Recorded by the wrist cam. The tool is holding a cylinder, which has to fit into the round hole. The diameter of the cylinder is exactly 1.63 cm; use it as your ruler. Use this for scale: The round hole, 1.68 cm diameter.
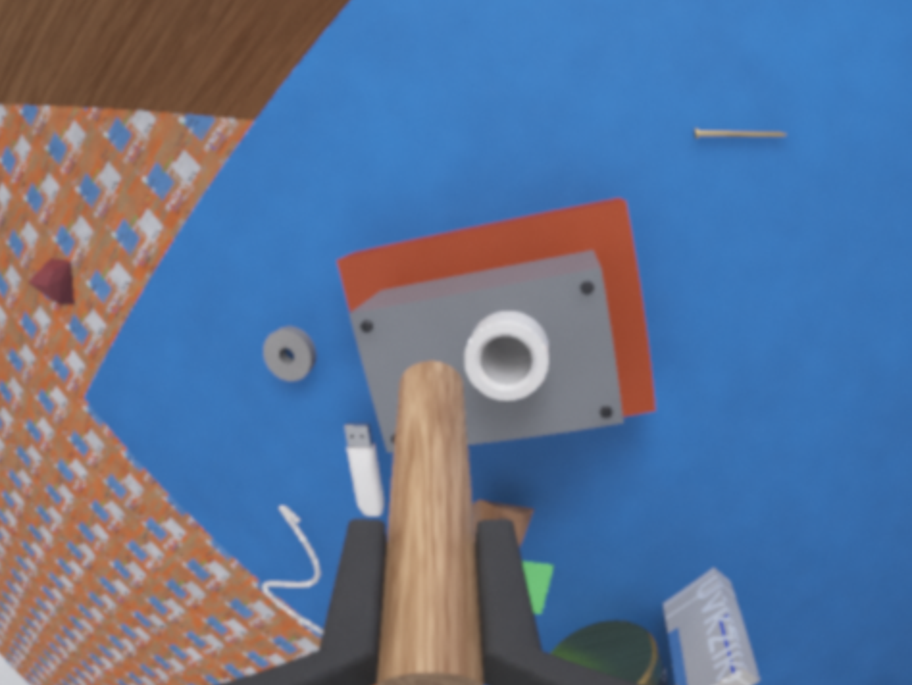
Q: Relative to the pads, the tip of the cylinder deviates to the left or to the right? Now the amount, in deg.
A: 0°
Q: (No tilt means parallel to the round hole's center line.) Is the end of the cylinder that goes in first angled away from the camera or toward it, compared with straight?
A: toward
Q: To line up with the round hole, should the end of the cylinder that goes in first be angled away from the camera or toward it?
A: away
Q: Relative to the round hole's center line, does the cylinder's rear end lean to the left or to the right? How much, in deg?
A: right, 16°
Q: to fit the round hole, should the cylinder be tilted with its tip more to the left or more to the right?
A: right
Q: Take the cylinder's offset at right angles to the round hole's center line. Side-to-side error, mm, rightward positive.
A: -16.8 mm
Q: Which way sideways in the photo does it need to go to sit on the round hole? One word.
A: right
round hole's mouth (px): (505, 362)
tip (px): (431, 387)
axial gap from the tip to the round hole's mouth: 36.2 mm
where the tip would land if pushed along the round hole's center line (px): (456, 343)
